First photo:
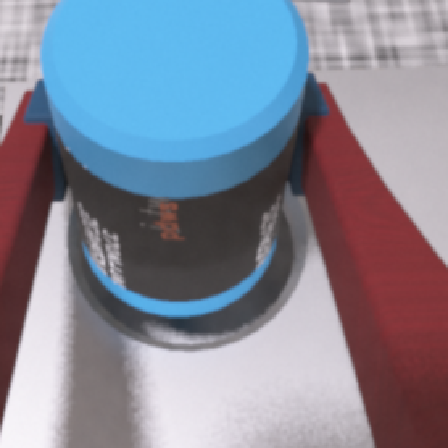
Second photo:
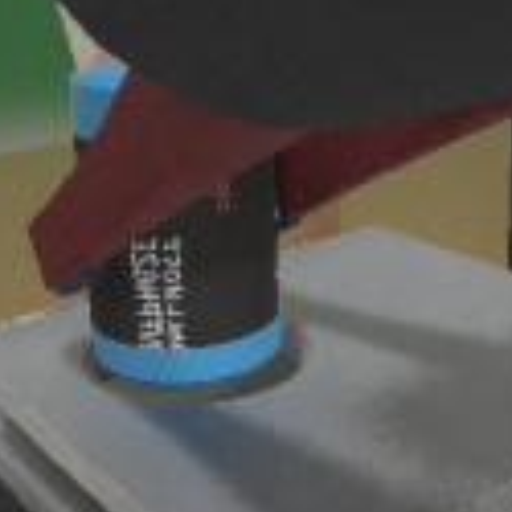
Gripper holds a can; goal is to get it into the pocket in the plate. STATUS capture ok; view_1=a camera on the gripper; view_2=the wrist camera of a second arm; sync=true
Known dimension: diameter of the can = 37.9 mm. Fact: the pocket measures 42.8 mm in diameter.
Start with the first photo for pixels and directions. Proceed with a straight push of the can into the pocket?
Yes. It's lined up and straight, so push it straight in.
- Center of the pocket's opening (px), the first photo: (186, 230)
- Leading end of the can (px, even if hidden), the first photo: (178, 225)
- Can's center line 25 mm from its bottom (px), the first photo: (177, 159)
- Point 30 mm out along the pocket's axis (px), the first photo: (185, 150)
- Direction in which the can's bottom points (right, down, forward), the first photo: [0.03, 0.60, 0.80]
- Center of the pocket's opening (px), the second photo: (197, 350)
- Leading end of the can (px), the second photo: (188, 349)
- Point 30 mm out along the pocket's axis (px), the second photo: (187, 208)
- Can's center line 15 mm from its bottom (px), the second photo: (183, 280)
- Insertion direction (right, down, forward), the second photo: [0.01, 0.95, 0.30]
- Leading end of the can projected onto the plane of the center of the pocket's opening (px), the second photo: (188, 350)
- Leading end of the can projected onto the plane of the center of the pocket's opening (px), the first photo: (178, 225)
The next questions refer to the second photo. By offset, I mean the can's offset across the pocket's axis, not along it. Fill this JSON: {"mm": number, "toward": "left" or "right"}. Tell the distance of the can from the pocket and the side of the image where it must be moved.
{"mm": 2, "toward": "right"}
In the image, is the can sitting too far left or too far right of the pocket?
Left
